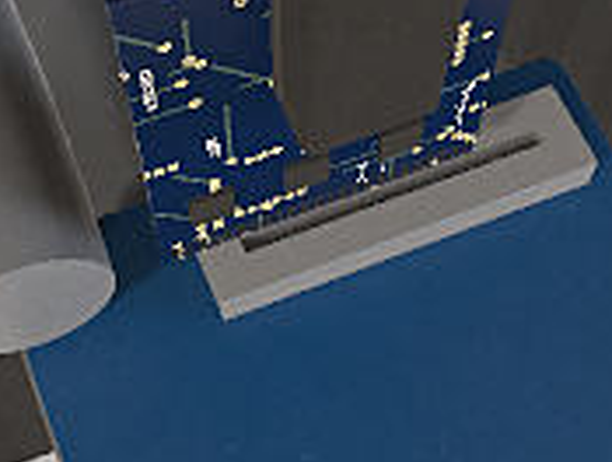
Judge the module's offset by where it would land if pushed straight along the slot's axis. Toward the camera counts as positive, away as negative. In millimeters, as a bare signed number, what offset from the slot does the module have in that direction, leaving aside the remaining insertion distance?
8

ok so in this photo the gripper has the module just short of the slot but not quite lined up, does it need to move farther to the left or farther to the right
farther to the right

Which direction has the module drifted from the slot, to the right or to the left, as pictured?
It has drifted to the left.
